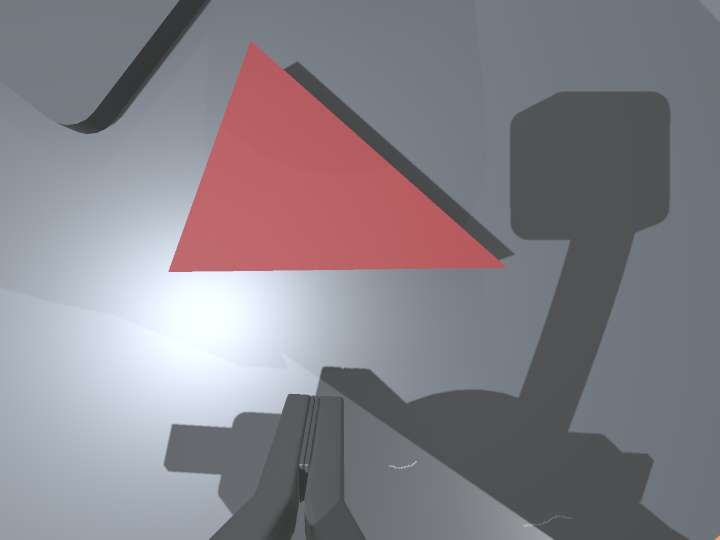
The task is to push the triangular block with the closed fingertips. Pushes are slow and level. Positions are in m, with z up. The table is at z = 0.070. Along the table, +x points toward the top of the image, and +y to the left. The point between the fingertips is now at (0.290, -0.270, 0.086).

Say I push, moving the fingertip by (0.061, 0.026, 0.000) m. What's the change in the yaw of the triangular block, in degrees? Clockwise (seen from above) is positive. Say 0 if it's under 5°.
38
